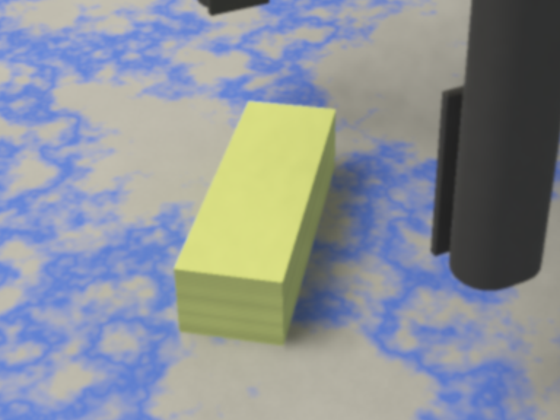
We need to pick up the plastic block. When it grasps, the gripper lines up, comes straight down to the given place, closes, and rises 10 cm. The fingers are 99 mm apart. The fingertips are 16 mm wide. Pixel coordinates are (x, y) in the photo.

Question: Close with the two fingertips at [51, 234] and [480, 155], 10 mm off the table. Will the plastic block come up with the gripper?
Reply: Yes.
